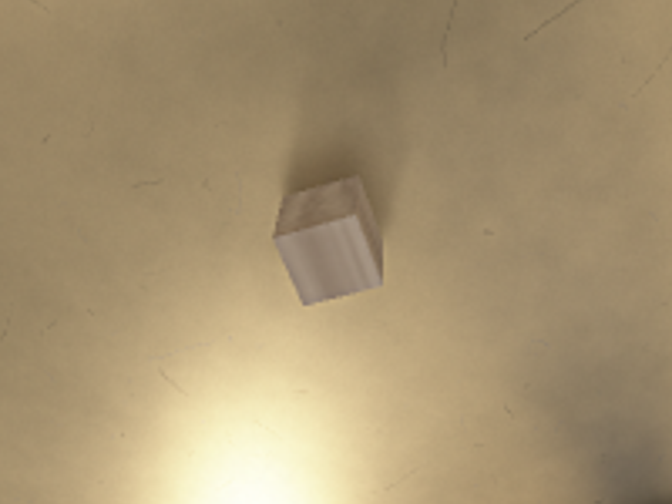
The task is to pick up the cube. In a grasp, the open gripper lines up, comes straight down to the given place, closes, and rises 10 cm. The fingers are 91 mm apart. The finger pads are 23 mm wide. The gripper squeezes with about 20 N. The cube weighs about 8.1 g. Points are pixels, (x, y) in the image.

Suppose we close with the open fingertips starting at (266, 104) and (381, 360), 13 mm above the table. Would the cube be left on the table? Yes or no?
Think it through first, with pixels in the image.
Way in: clear.
The fingers overlap it by 10 mm from their tips.
Width at the pads: 23 mm
Once gripped, the pads press on it head-on.
Weight: about 8.1 g
Center of mass: (331, 240), 2 mm horizontally from the middle of where it's gripped
The pads can hold that.
Answer: No
